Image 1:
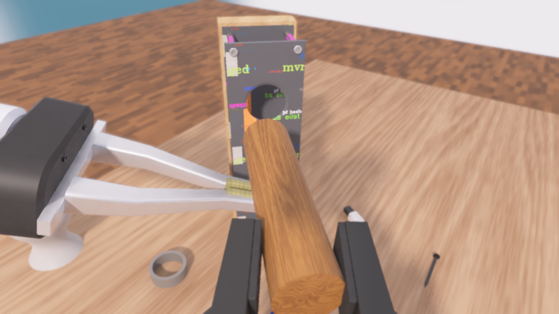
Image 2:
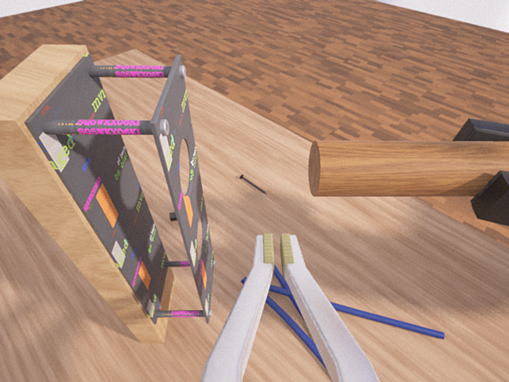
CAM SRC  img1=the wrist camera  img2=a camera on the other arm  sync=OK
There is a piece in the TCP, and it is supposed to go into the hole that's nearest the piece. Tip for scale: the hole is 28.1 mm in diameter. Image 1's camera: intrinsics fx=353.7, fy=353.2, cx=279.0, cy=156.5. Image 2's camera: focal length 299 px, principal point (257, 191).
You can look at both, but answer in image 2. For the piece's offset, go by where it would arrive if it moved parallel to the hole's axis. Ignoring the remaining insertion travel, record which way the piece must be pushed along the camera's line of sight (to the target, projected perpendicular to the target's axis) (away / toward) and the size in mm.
Away, 11.4 mm
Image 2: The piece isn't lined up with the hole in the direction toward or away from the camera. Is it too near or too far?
Too near
